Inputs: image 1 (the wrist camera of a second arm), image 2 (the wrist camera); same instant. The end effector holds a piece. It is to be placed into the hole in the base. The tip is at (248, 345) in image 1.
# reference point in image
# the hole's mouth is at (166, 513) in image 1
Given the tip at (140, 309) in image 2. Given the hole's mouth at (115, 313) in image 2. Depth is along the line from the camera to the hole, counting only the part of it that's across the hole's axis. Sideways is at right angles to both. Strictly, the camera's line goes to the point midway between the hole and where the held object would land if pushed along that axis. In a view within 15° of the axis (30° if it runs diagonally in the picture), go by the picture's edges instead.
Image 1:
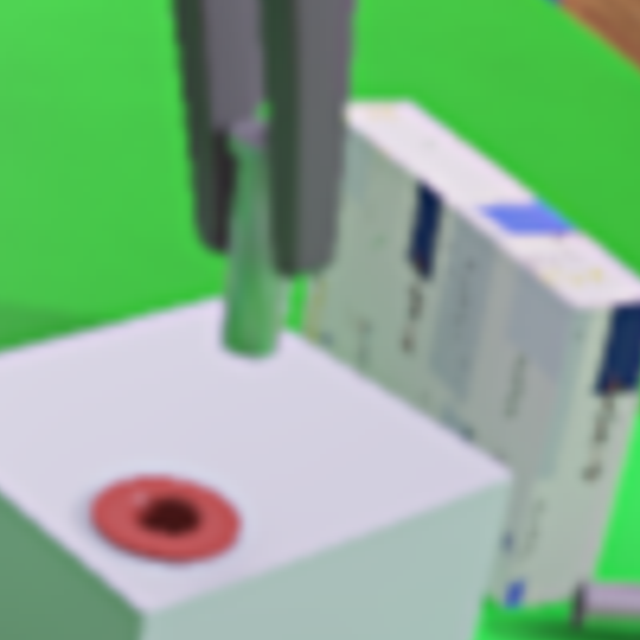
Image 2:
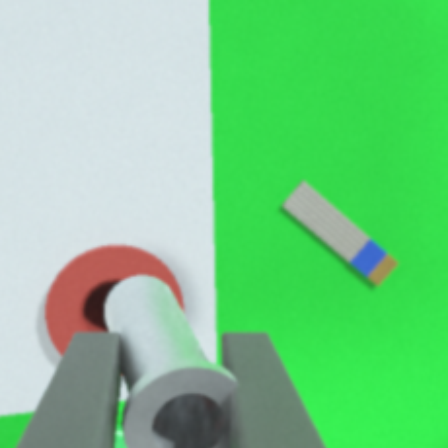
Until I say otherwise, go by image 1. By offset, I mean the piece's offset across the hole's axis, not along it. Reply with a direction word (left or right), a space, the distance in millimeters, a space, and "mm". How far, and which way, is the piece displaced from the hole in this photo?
right 8 mm
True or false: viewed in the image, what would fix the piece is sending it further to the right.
False
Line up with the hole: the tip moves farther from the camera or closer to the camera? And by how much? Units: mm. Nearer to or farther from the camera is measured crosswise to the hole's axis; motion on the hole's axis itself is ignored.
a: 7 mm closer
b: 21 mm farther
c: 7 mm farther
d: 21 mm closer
a
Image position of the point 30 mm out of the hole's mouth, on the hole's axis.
(192, 335)
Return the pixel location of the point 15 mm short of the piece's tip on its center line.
(261, 251)
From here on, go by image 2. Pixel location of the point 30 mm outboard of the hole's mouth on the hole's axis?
(142, 394)
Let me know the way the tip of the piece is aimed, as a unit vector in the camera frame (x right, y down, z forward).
[-0.18, -0.36, 0.91]
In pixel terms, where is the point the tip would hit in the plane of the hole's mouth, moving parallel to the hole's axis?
(116, 251)
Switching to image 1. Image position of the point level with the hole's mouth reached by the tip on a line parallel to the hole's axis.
(224, 498)
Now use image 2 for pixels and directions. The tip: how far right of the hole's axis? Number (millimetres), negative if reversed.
4
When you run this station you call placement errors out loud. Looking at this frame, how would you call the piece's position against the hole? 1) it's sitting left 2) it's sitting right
2
